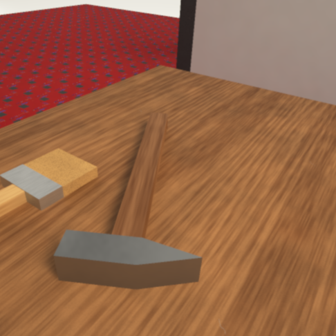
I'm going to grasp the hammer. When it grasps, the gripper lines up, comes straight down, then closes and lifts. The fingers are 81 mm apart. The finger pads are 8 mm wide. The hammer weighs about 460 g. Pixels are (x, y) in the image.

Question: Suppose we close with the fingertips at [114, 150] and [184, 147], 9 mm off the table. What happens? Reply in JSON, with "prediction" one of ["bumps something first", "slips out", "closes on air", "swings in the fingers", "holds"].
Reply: {"prediction": "swings in the fingers"}
